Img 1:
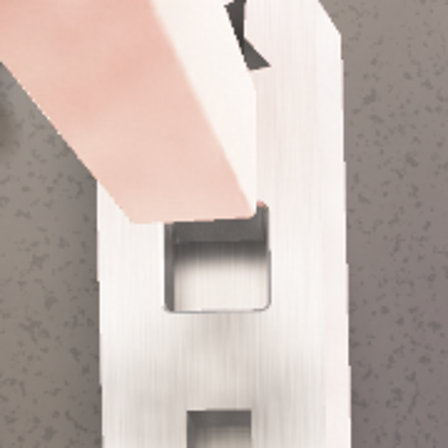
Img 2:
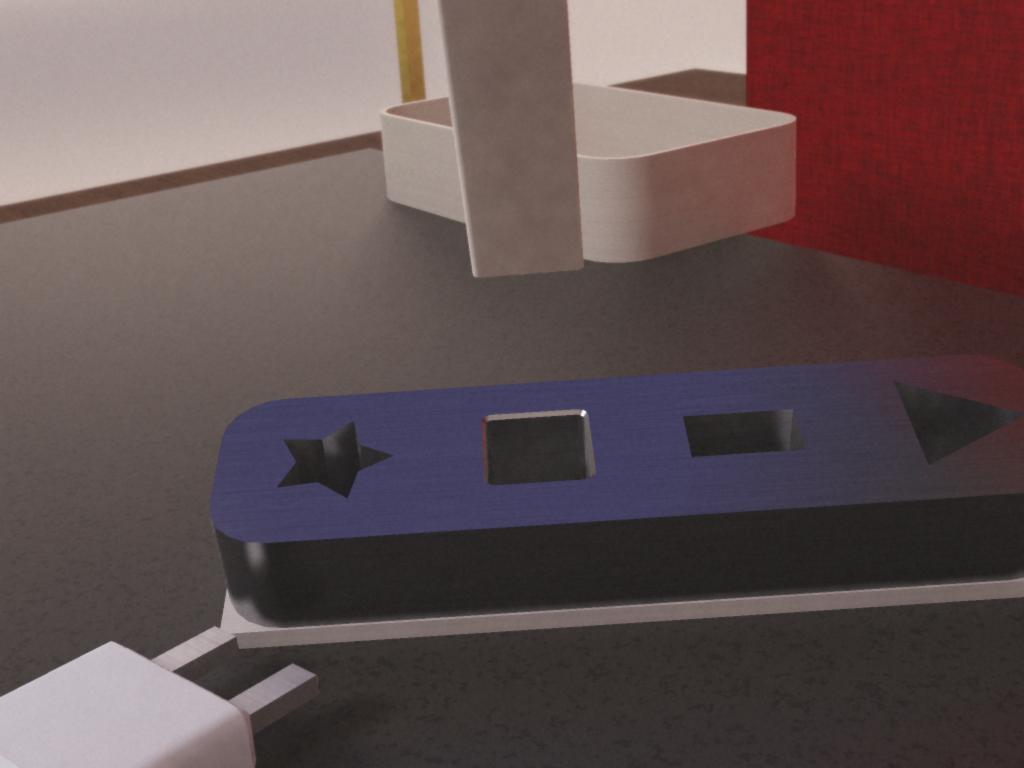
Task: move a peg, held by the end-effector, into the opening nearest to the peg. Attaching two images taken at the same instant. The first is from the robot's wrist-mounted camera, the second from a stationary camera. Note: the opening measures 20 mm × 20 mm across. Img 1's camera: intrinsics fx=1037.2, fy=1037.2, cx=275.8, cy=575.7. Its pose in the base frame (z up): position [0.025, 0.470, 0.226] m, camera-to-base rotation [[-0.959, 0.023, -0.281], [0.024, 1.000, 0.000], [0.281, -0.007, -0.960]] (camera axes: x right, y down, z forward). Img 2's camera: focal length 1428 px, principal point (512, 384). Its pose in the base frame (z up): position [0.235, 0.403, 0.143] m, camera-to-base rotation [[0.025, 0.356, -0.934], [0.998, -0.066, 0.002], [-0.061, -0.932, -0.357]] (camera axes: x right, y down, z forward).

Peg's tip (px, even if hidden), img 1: (193, 158)
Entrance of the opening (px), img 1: (215, 257)
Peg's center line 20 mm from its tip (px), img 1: (155, 90)
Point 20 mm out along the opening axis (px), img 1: (208, 221)
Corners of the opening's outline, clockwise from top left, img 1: (161, 206), (265, 204), (268, 307), (164, 310)
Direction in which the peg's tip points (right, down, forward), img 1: [0.16, 0.03, 0.99]
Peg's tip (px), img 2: (526, 239)
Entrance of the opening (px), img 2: (537, 446)
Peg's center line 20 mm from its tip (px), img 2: (517, 147)
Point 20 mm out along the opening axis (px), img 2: (532, 363)
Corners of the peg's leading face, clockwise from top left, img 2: (475, 210), (575, 202), (581, 269), (476, 278)
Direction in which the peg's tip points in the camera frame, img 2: [0.08, 0.68, 0.72]
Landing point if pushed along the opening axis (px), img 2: (537, 447)
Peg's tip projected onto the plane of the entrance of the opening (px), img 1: (212, 257)
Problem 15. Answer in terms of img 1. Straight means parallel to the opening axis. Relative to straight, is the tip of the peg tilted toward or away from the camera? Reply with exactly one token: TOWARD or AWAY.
TOWARD
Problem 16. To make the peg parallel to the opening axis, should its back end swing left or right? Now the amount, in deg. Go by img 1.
9° right
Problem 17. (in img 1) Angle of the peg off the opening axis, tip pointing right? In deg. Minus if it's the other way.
9
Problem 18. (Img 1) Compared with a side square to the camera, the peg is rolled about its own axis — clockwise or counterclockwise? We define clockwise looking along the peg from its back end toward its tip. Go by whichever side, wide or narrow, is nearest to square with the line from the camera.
Clockwise
